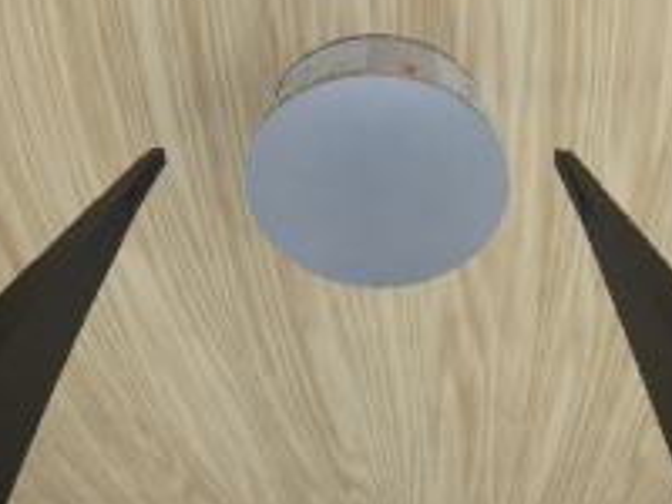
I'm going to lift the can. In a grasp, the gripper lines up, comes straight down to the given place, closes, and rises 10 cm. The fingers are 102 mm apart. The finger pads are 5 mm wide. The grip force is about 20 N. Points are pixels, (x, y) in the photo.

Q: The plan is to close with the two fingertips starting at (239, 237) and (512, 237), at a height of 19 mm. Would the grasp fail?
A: Yes
